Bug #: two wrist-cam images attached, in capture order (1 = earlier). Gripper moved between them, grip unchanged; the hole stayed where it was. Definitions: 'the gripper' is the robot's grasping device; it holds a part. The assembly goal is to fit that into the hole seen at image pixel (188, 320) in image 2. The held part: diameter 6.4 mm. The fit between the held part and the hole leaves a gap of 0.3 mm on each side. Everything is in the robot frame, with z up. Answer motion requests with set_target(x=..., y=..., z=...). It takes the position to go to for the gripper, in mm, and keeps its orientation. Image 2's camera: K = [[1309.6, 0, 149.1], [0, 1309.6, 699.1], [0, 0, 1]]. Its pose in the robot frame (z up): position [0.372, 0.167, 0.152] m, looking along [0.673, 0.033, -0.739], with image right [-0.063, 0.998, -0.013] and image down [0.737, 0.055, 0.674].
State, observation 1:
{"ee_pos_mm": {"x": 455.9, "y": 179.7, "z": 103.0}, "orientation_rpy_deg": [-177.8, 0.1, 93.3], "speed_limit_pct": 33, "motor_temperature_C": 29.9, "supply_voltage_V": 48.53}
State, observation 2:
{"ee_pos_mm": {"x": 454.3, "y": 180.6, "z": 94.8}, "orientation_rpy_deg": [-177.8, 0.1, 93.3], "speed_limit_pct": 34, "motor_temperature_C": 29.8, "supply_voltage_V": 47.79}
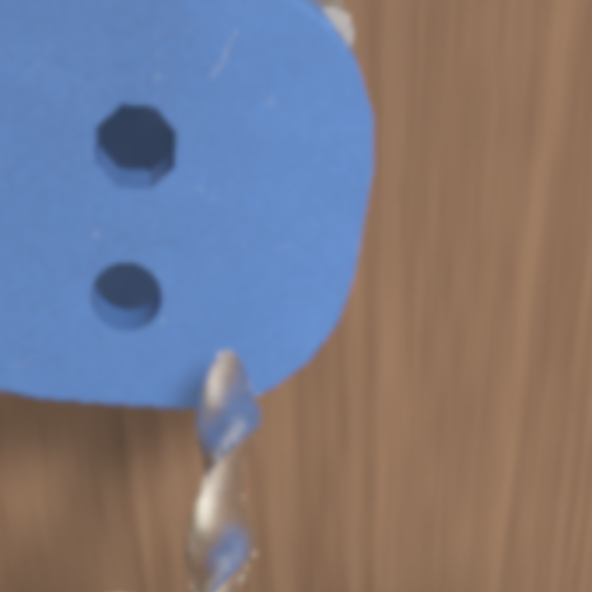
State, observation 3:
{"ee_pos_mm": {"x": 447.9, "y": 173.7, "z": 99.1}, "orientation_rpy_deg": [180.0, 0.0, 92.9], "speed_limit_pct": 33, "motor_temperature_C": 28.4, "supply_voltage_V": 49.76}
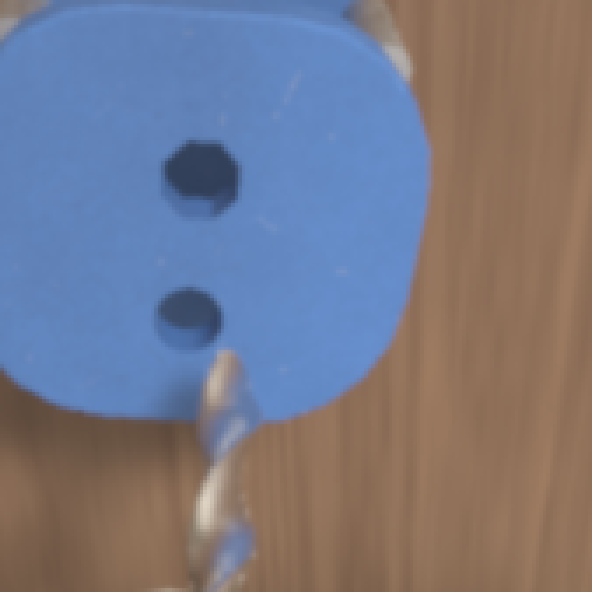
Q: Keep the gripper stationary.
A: set_target(x=447.9, y=173.7, z=99.1)

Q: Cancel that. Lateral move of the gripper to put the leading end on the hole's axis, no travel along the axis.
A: set_target(x=446.5, y=169.2, z=99.1)

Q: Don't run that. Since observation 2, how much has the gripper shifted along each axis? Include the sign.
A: {"x": -6.4, "y": -6.9, "z": 4.3}
